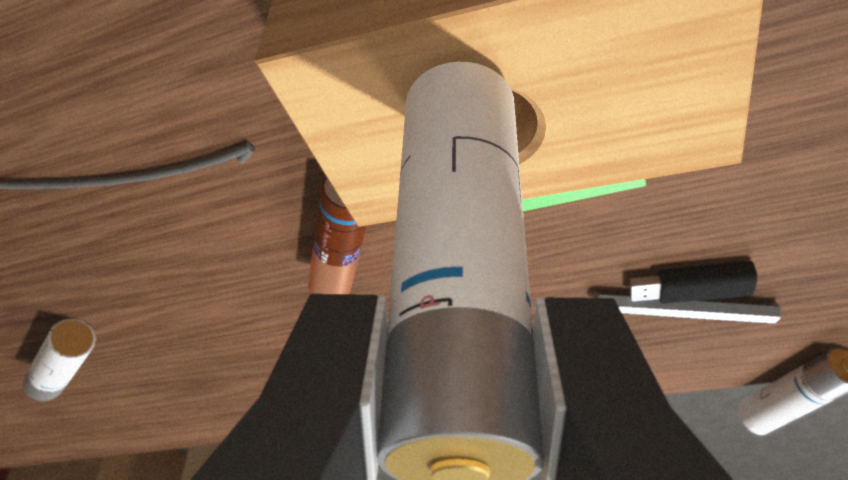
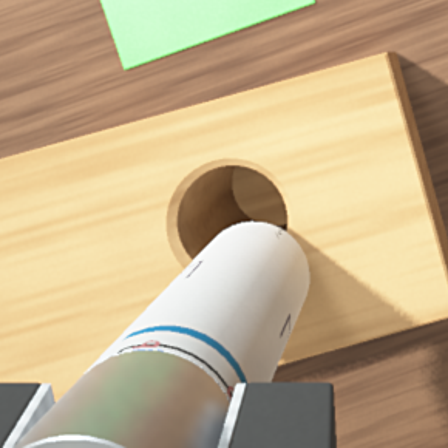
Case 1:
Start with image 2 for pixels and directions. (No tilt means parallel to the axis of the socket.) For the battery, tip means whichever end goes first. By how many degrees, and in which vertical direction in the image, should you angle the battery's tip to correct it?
1.8° down
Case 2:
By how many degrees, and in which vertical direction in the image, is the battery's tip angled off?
1.8° up
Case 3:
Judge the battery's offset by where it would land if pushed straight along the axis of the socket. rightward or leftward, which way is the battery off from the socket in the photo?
rightward
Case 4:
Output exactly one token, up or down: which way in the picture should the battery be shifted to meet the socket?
up
